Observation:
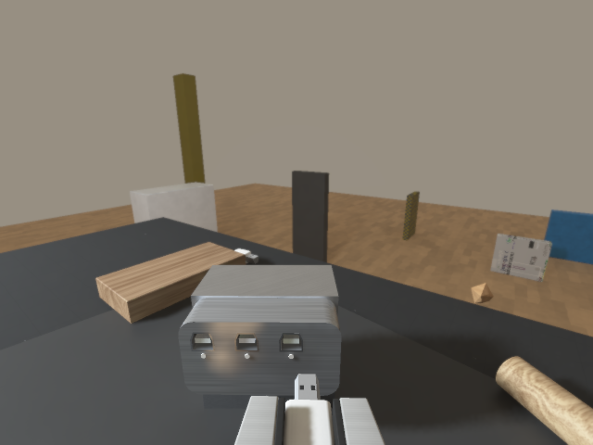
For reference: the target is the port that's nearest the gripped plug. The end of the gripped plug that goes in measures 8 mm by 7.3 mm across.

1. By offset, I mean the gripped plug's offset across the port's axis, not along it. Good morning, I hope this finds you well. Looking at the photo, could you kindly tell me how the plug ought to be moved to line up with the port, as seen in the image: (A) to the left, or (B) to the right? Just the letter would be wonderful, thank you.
A
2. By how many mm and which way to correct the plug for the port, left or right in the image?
5.9 mm left
